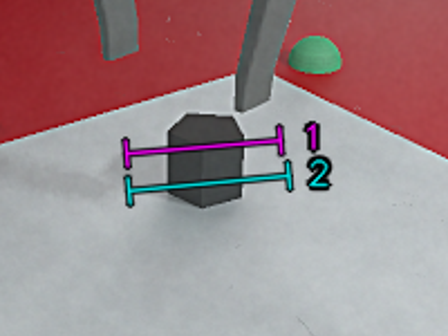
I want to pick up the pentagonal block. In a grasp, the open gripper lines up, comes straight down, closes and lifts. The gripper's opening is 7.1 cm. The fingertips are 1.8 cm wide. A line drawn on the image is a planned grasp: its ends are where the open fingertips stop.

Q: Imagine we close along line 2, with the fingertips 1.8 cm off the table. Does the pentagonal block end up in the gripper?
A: No.
